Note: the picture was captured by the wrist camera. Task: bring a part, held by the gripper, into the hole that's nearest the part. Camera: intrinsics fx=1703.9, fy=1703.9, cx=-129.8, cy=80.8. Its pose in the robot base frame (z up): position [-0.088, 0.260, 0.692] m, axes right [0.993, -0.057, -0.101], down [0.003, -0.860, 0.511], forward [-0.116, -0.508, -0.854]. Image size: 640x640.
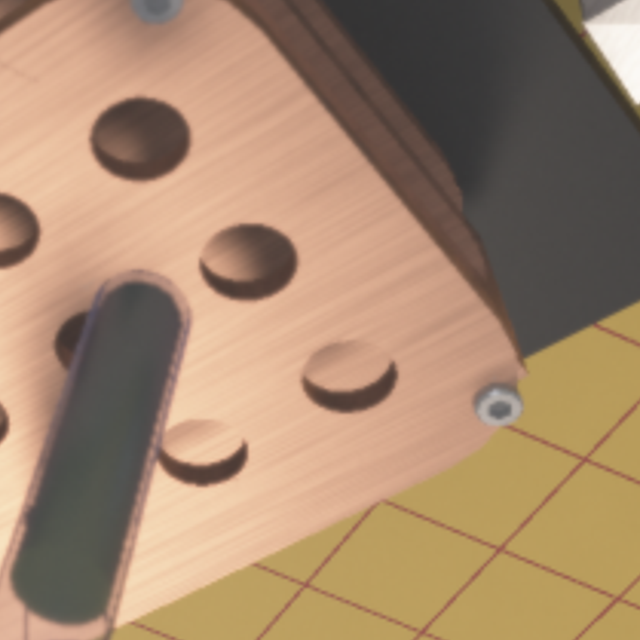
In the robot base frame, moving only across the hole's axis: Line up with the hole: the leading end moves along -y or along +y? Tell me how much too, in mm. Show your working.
Move right ≈ 0.6 mm, along [1.00, 0.07, 0.00]
Move to the far side ≈ -5.4 mm, along [0.07, -1.00, 0.00]
y: 0.6 × 0.07 + -5.4 × -1.0 = 5.4 mm
Answer: +y, 5.4 mm

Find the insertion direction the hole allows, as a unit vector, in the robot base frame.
[0.00, 0.00, -1.00]

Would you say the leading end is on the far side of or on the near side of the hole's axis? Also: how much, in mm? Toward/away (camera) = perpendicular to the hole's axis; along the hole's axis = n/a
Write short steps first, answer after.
Leading end at (144, 307), hole at (140, 140)
Gap along the axis ≈ 19.6 mm
Pushed straight in, it lands at (137, 185)
Its miss has a component of 45.2 px to the far side
Scale that way ≈ 8.41 px/mm
Offset = 45.2 / 8.41 = 5.4 mm
Answer: Far side, 5.4 mm

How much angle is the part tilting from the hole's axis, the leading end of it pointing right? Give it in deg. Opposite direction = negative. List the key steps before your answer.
Leading end at (144, 307)
30 mm back along its center line: (76, 530)
If it were straight, that would be at (158, 556)
The difference has a component of 79.6 px left
At about 13.37 px/mm, that's 79.6 / 13.37 = 6.0 mm
Its rear end leans asin(6.0 / 30) = 12° that way, so its leading end points right
Answer: 12

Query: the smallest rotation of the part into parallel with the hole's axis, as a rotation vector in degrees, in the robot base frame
[3, 12, 0]

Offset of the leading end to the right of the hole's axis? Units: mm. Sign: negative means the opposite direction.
-0.6

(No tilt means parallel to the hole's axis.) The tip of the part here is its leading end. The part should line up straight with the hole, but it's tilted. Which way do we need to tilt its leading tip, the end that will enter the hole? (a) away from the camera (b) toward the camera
b

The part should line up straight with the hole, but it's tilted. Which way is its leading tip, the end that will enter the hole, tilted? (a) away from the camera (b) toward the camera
a

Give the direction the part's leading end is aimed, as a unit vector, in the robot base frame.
[0.20, -0.06, -0.98]
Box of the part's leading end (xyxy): [100, 270, 188, 344]
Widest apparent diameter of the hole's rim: 102 px
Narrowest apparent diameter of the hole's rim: 84 px
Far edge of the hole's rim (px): (142, 181)
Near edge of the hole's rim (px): (137, 97)
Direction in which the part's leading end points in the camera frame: [0.30, -0.45, 0.84]
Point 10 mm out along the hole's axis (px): (143, 197)
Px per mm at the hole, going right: 10.3
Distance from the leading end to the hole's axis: 5.4 mm
